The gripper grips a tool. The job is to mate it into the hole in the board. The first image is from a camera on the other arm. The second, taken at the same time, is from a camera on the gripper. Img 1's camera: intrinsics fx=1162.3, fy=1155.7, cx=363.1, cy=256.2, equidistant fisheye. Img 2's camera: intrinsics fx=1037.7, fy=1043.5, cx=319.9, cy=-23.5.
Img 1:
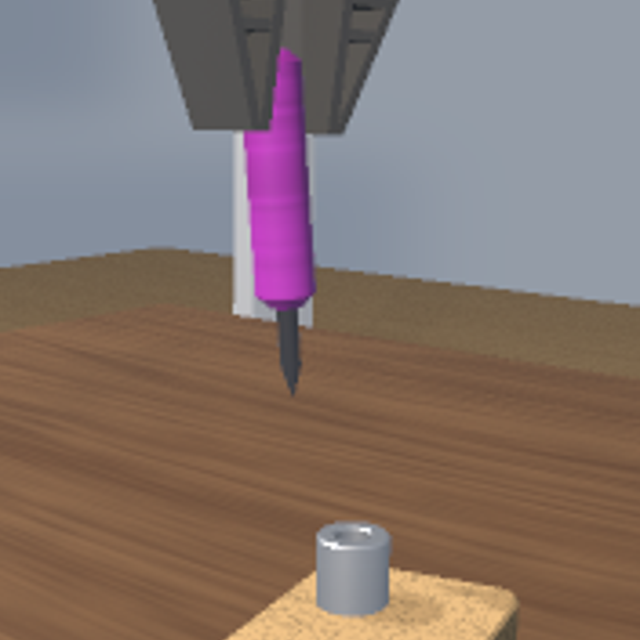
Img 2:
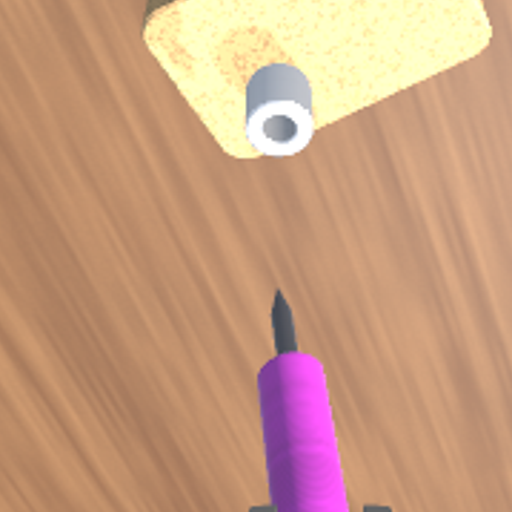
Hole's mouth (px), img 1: (353, 533)
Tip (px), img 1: (293, 395)
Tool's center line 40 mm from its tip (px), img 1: (275, 143)
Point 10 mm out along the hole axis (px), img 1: (354, 471)
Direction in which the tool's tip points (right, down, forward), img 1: [0.05, 0.98, 0.20]
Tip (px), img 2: (278, 290)
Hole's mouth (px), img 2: (279, 130)
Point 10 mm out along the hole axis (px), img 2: (279, 169)
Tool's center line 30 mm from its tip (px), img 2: (302, 460)
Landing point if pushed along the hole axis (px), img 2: (277, 212)
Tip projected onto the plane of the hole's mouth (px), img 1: (292, 501)

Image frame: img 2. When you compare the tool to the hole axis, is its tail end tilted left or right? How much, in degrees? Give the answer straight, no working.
Right, 5.6 deg

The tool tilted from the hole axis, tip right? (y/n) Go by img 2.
No

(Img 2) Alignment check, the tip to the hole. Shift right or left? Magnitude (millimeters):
0 mm

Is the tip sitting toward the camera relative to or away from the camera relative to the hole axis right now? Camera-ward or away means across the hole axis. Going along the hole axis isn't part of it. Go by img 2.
Away

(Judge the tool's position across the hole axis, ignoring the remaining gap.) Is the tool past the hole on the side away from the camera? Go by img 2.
Yes

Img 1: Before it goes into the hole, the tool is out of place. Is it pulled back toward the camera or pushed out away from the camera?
Pushed out

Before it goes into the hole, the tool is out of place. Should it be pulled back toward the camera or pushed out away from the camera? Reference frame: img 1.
Pulled back
